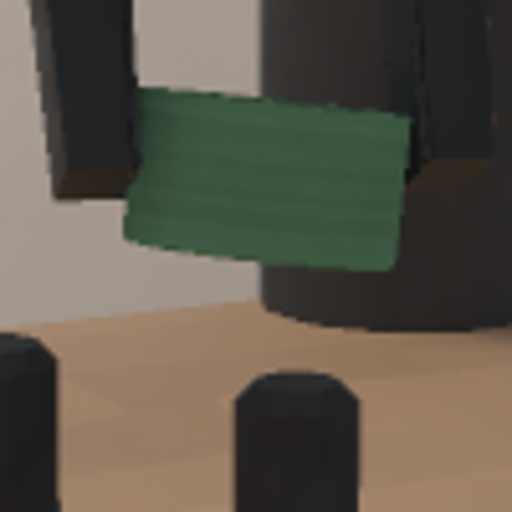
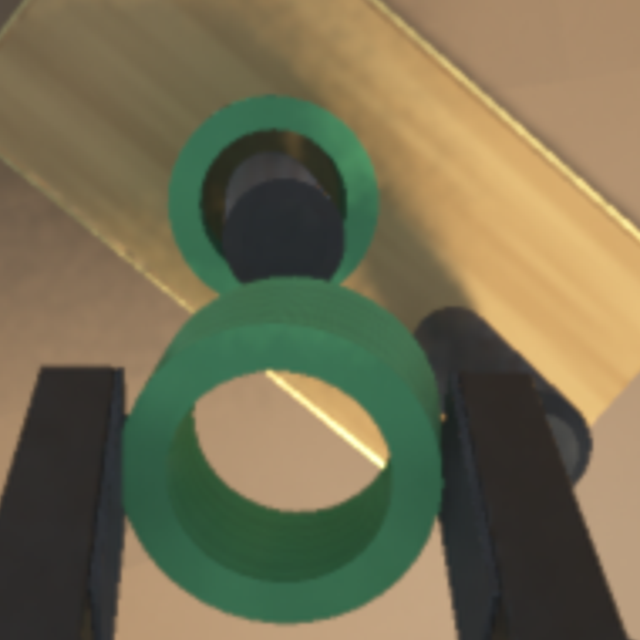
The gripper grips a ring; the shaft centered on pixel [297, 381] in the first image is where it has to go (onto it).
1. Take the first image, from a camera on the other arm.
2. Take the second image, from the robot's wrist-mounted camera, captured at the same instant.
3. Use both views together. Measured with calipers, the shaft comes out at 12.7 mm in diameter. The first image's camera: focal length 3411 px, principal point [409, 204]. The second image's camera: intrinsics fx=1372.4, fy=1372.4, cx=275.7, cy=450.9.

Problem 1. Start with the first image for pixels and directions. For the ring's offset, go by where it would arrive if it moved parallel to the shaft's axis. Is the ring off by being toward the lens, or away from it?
Away from the lens, 15.4 mm.

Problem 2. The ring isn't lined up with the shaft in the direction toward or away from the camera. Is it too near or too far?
Too far

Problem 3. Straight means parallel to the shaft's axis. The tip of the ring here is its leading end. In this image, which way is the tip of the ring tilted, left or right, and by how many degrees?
Left, 5.9 degrees

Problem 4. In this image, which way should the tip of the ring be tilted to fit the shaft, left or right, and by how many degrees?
Right, 5.9 degrees

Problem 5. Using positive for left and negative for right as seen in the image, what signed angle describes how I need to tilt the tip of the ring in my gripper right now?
-5.9°

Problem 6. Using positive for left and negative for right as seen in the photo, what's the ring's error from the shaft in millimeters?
+4.0 mm

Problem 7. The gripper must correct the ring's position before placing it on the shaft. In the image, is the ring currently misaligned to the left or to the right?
To the left

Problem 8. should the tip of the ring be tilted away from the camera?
yes

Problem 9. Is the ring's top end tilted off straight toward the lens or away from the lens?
Away from the lens, 8.1 degrees.
